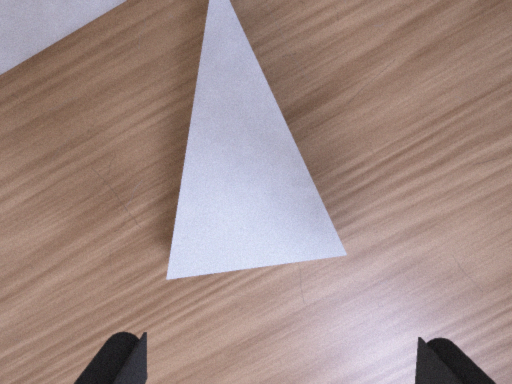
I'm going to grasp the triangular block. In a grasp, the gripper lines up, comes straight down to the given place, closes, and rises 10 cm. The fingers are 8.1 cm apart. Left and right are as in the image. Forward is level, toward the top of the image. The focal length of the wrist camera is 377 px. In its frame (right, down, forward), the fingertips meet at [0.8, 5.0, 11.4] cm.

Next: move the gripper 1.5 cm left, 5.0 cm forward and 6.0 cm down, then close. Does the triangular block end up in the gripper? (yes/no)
yes

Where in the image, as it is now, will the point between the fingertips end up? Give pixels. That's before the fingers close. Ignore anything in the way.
[238, 178]

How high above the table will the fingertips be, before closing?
0.8 cm

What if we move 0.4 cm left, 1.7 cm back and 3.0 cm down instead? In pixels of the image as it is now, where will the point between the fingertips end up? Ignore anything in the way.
[264, 357]

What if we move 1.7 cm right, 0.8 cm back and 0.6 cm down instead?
[334, 372]

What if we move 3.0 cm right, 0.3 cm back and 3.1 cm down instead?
[353, 320]
